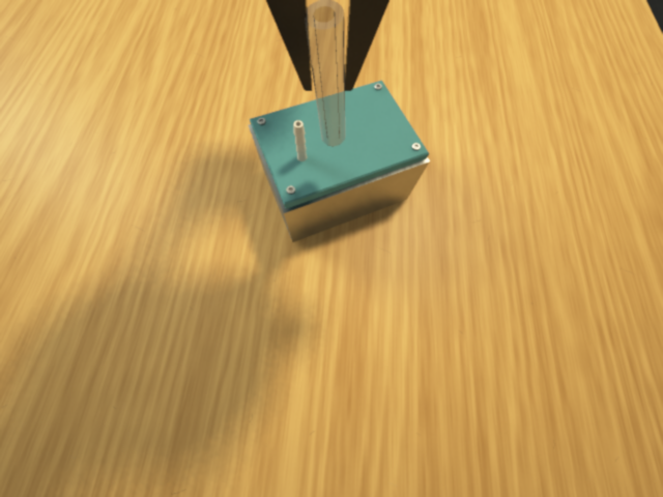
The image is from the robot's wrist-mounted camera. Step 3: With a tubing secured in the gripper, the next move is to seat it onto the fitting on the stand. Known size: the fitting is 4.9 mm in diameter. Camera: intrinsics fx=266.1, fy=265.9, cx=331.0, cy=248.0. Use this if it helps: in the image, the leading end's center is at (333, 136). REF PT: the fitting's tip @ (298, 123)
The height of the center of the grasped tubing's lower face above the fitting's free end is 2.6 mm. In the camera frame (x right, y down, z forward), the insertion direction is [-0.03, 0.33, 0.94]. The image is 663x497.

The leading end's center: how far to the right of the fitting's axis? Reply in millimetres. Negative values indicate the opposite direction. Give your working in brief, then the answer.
Leading end at (333, 136), fitting at (298, 123)
Gap along the axis ≈ 2.6 mm
Pushed straight on, it lands at (333, 140)
Its miss has a component of 34.2 px right
Scale that way ≈ 2.37 px/mm
Offset = 34.2 / 2.37 = 14.4 mm
Answer: 14.4

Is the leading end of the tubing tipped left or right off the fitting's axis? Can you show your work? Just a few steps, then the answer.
Leading end at (333, 136)
30 mm back along its center line: (328, 70)
If it were straight, that would be at (337, 64)
The difference has a component of 9.1 px left
At about 3.31 px/mm, that's 9.1 / 3.31 = 2.7 mm
Its tail end leans asin(2.7 / 30) = 5° that way, so its leading end points right
Answer: right

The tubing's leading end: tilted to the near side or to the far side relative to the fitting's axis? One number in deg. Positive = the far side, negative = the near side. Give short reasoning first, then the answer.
Leading end at (333, 136)
30 mm back along its center line: (328, 70)
If it were straight, that would be at (337, 64)
The difference has a component of 5.3 px to the near side
At about 2.4 px/mm, that's 5.3 / 2.4 = 2.2 mm
Its tail end leans asin(2.2 / 30) = 4° that way, so its leading end points to the far side
Answer: 4

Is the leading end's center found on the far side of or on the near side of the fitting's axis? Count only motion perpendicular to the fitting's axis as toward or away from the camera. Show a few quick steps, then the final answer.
Leading end at (333, 136), fitting at (298, 123)
Gap along the axis ≈ 2.6 mm
Pushed straight on, it lands at (333, 140)
Its miss has a component of 17.3 px to the near side
Scale that way ≈ 1.9 px/mm
Offset = 17.3 / 1.9 = 9.1 mm
Answer: near side
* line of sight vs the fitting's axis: 44 degrees
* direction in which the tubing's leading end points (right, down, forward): [0.06, 0.25, 0.97]
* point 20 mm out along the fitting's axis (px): (293, 80)
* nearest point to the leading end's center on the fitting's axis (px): (297, 119)
